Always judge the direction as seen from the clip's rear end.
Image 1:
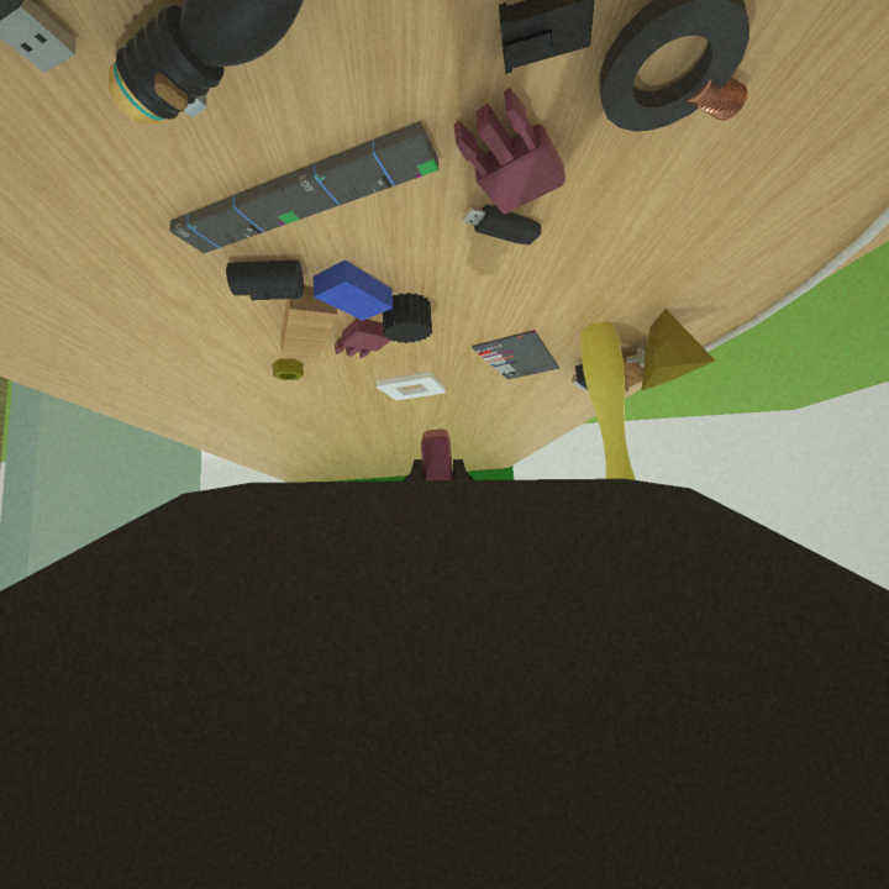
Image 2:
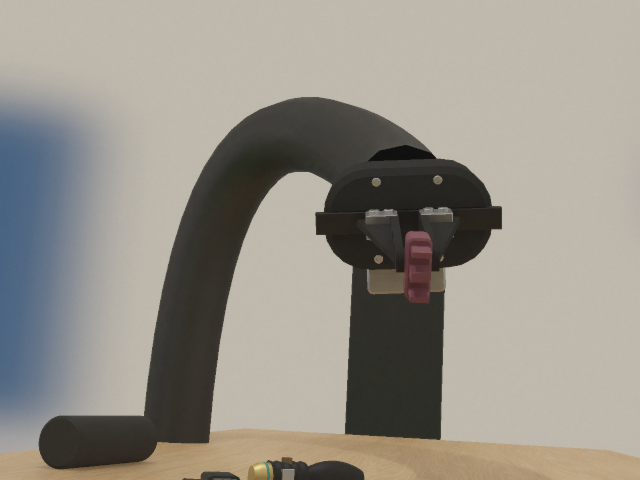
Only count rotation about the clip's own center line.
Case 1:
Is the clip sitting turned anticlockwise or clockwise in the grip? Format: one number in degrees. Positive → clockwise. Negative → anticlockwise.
-4
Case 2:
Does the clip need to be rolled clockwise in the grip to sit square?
Yes
